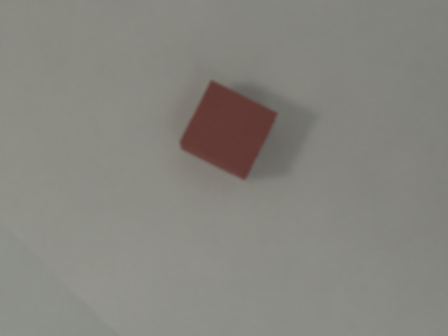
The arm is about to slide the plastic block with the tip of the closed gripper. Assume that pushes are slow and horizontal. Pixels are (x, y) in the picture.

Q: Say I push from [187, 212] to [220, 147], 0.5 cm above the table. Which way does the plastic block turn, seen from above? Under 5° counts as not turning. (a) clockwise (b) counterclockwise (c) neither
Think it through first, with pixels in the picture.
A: In the picture, it goes mostly up.
The center of mass is at [228, 131].
The push's line passes through the center of mass.
Pushing up, through the center of mass, slides it with almost no turn.
Answer: c
